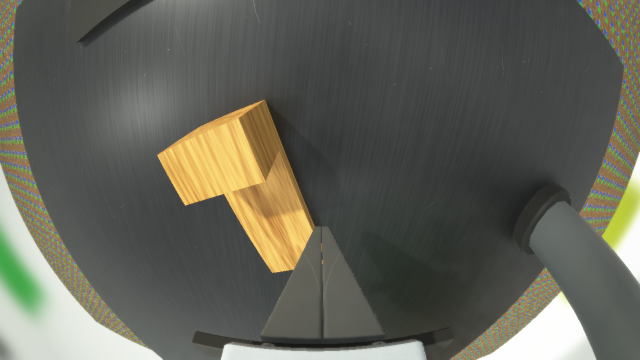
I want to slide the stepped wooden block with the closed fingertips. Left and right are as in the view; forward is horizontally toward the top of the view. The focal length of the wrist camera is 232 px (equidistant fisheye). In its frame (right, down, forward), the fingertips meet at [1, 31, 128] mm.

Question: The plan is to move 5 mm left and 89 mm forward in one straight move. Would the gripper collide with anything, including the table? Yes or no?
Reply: No

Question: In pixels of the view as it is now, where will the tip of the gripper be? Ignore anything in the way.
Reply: [310, 61]

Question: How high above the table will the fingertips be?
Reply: 41 mm

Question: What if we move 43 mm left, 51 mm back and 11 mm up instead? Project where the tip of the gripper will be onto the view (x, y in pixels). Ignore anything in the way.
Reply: [258, 297]
